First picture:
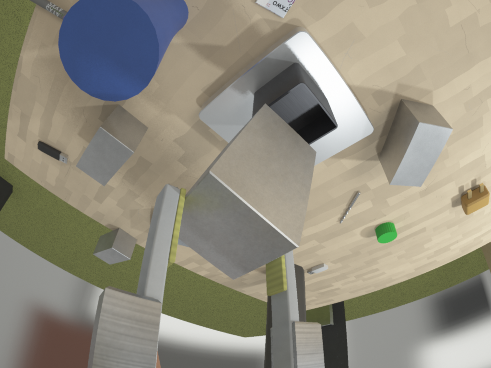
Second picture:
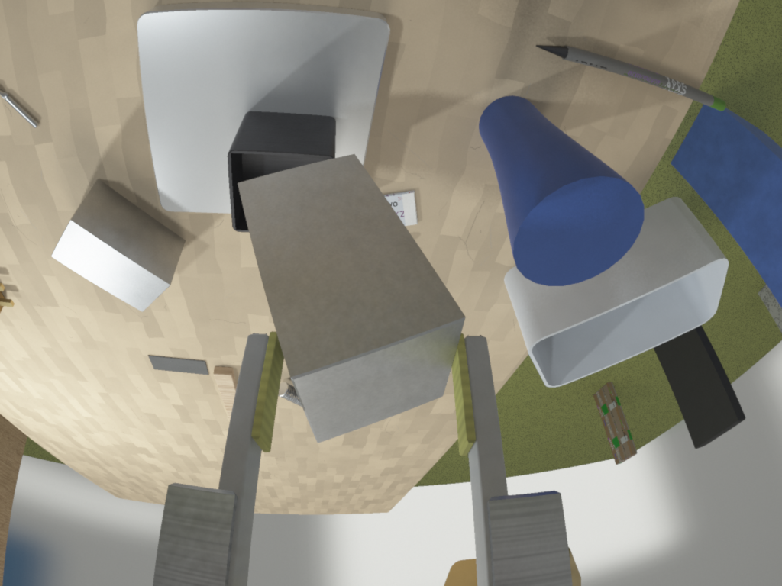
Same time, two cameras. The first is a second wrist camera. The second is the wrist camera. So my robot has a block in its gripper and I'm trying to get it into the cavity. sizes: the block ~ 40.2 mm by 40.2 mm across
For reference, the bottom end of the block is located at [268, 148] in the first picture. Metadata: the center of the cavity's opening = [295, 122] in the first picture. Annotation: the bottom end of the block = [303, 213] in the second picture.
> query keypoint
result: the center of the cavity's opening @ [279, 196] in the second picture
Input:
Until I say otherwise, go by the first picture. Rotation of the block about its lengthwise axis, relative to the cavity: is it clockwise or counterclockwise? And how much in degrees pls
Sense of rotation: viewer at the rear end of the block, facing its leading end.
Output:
Counterclockwise, 10 degrees

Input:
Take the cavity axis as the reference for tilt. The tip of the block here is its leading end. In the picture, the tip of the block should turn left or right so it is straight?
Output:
left

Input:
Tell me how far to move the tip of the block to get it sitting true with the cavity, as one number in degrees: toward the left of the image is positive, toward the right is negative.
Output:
12°

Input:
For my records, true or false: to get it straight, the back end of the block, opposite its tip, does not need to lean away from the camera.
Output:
False

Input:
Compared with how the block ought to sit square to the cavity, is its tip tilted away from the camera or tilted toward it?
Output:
Away from the camera
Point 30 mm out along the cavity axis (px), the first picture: [300, 149]
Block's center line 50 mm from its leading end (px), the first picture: [243, 198]
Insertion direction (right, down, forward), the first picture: [0.07, -0.73, 0.68]
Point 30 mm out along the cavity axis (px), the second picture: [271, 242]
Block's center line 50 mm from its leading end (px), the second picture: [349, 317]
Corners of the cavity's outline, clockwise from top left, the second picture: [230, 153], [331, 158], [323, 234], [235, 229]
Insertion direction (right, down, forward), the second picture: [-0.09, -0.77, 0.64]
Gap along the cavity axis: 29 mm
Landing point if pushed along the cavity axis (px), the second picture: [308, 170]
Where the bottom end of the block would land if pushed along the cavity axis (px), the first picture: [268, 122]

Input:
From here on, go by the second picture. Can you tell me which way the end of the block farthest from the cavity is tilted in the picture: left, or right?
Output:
Right

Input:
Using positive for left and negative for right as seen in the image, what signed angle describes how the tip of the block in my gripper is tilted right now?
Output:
17°
